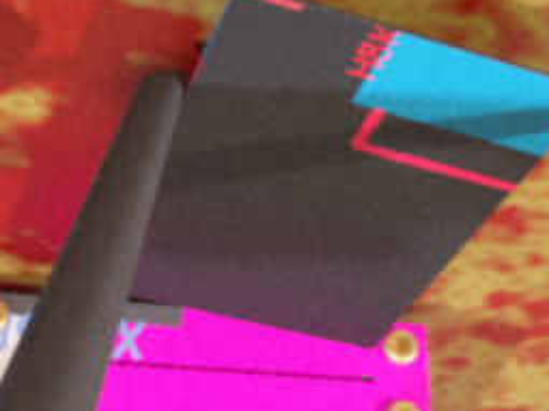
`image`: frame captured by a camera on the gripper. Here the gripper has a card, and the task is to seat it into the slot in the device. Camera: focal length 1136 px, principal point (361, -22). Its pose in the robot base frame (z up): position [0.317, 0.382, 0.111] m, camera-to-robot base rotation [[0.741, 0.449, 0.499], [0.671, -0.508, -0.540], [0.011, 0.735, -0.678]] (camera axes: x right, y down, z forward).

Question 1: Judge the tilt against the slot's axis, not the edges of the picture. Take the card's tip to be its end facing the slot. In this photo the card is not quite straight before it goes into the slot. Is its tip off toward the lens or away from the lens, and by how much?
Toward the lens, 3°

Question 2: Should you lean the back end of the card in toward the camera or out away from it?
toward

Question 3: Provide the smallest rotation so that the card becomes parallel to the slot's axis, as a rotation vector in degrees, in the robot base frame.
[1, 1, 11]

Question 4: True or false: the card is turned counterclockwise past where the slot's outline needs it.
False

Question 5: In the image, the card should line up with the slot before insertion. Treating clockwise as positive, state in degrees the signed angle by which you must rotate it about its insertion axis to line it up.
-3°

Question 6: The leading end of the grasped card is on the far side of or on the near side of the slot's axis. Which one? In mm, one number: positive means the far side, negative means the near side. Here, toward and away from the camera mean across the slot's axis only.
3.4

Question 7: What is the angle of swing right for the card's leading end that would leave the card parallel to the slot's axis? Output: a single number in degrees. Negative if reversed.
11

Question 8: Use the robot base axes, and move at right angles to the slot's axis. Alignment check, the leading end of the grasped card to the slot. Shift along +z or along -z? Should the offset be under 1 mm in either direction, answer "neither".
+z

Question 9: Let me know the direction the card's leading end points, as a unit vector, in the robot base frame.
[0.35, -0.94, 0.02]

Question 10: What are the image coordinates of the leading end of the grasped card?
(237, 318)

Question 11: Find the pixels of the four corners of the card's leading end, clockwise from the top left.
(103, 285), (364, 344), (364, 349), (102, 289)

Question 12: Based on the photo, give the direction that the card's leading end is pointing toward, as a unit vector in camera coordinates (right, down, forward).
[-0.37, 0.65, 0.67]

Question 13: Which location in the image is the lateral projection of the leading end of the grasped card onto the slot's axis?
(244, 337)

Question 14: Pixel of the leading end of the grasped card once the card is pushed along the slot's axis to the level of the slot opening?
(229, 350)

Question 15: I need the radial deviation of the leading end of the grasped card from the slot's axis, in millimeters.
4.1 mm
